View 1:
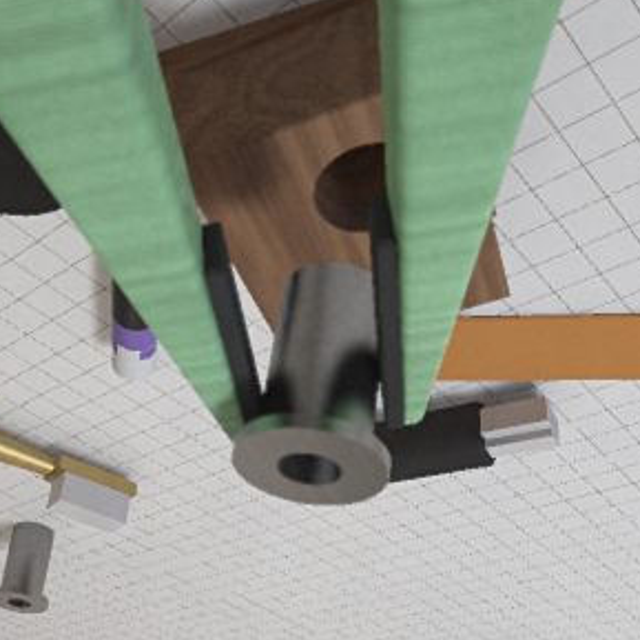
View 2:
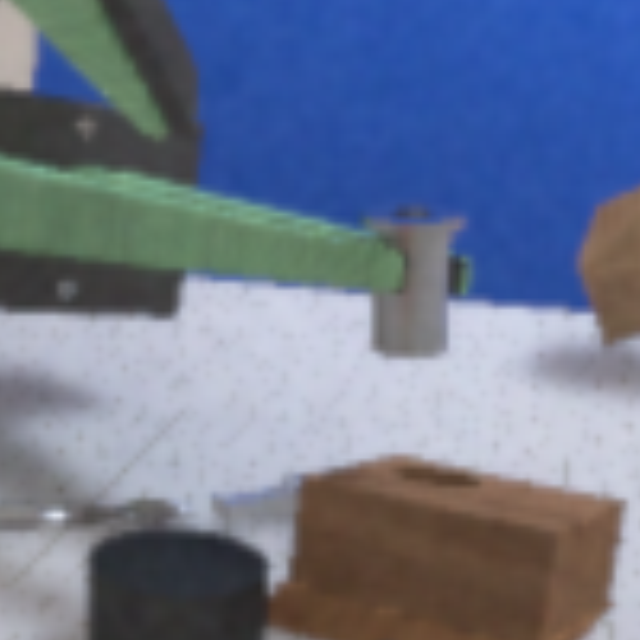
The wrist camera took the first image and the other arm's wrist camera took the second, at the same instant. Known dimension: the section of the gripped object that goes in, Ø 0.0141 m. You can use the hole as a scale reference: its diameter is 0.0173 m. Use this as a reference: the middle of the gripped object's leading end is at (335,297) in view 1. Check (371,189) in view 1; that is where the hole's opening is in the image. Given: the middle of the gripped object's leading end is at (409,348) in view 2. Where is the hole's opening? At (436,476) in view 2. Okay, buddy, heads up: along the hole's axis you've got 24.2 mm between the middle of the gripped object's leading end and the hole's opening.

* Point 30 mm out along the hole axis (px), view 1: (400,346)
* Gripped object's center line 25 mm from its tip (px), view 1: (310,461)
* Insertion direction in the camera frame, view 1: [-0.03, -0.84, 0.54]
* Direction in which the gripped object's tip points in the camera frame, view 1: [0.19, -0.87, 0.46]
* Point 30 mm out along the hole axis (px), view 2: (458,322)
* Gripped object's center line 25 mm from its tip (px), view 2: (411,218)
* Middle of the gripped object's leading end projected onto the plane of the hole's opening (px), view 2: (391,474)
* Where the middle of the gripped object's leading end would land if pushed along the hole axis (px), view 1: (317,173)
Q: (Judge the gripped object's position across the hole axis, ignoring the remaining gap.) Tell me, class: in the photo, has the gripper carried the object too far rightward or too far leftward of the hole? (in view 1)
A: It has carried it too far leftward.
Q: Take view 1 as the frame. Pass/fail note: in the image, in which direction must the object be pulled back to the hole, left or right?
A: Right
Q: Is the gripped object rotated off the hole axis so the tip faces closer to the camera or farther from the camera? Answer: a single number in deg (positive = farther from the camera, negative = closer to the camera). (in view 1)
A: -1
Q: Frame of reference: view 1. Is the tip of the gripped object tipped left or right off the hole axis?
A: Right
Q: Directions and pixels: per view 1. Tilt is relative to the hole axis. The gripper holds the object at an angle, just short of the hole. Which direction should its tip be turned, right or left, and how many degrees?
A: Left, 13 degrees
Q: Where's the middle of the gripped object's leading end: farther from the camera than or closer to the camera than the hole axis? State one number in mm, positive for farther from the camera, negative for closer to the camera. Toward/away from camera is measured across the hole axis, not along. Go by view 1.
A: -5.4
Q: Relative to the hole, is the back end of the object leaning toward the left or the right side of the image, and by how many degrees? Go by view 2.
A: Toward the left side, 6 degrees
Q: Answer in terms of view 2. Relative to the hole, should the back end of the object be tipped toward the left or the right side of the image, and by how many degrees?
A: Toward the right side, 6 degrees
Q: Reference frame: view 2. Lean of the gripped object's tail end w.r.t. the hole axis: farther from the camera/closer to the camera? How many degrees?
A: Closer, 12°
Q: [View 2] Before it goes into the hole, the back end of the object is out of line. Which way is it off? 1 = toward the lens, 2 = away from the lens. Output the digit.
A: 1
